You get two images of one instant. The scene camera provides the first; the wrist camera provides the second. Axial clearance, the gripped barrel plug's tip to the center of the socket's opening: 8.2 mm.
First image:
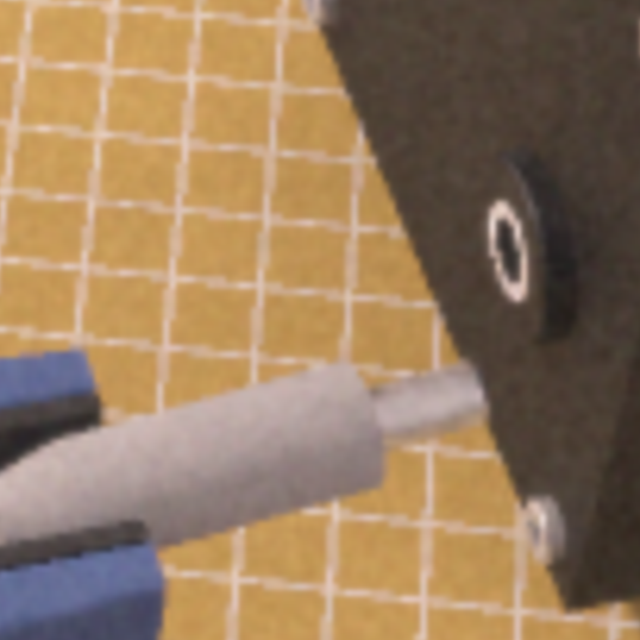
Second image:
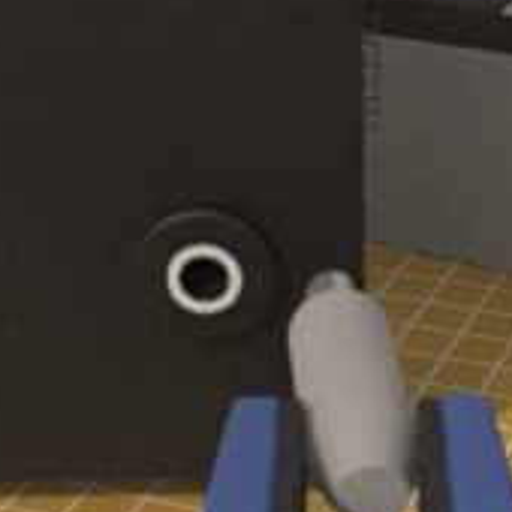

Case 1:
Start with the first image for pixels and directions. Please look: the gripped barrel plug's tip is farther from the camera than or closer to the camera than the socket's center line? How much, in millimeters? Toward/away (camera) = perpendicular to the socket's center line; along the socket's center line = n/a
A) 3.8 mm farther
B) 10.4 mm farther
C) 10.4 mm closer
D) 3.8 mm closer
C
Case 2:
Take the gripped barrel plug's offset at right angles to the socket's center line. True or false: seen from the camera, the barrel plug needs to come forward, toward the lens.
False
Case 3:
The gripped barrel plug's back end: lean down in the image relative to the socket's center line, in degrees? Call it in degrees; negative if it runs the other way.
+4.4
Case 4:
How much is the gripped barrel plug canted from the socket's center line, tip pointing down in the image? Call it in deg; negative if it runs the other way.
-4.4
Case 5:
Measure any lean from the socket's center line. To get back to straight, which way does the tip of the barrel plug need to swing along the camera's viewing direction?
Toward the camera
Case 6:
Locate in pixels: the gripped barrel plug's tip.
x=480, y=390
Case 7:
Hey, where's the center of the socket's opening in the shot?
x=509, y=250
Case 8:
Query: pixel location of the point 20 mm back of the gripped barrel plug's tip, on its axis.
x=257, y=453
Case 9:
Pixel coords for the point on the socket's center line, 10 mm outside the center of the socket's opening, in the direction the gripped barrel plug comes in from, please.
x=398, y=271
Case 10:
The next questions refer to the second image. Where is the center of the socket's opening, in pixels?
x=204, y=279
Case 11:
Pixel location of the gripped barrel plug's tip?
x=330, y=290
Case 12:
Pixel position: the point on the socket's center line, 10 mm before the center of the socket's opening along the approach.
x=197, y=318
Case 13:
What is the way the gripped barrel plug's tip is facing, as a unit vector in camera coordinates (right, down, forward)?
[-0.08, -0.54, 0.84]
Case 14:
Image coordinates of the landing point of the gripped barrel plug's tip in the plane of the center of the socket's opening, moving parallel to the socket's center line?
x=331, y=259
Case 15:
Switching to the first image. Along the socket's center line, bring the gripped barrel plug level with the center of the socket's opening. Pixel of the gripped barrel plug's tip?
x=573, y=372
